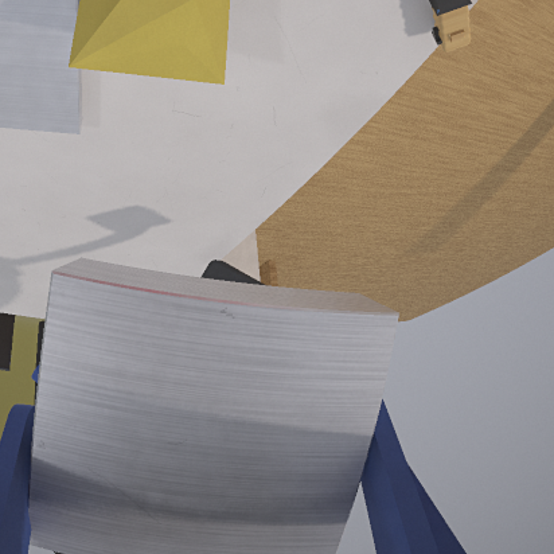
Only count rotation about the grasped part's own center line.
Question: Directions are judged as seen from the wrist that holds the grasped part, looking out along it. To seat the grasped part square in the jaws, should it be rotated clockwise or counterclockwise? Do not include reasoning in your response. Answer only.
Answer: Counterclockwise

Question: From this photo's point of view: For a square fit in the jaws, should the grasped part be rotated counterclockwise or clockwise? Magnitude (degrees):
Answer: Counterclockwise, 10 degrees
